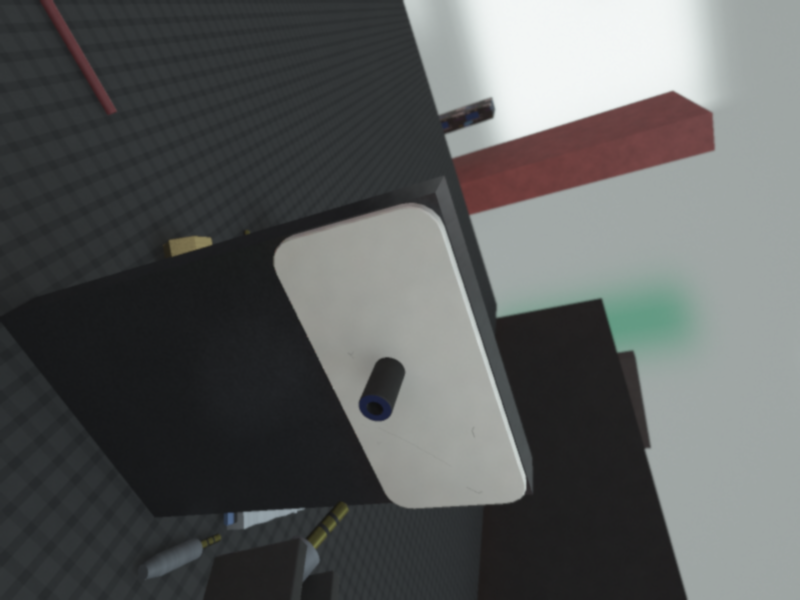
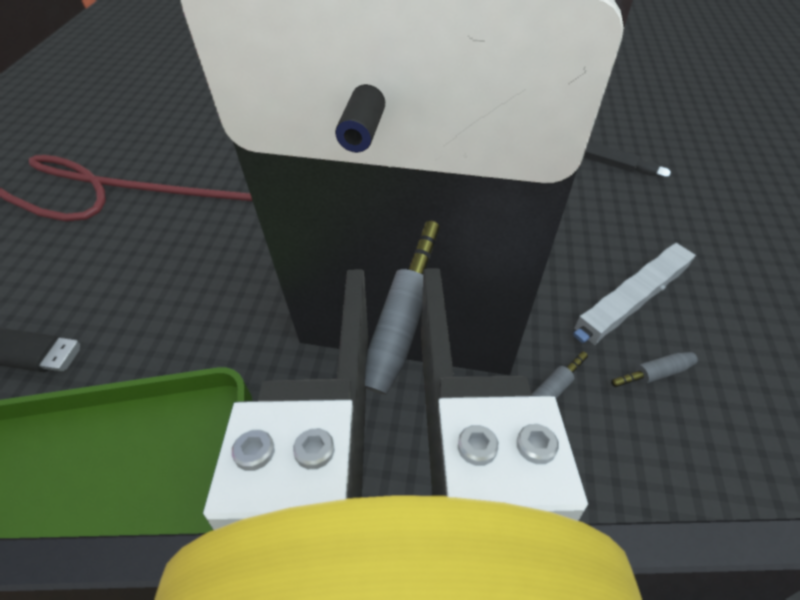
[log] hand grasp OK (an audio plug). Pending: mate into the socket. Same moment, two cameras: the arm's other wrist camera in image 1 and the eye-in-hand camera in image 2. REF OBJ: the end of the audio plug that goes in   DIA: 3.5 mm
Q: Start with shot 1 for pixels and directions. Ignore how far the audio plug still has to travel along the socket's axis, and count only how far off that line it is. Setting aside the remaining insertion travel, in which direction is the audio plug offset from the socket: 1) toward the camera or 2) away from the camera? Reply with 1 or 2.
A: 2
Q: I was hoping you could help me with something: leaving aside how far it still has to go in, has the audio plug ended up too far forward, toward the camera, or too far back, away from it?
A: back
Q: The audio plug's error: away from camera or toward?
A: Away from the camera.
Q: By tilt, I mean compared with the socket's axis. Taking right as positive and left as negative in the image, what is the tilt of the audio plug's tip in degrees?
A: 19°
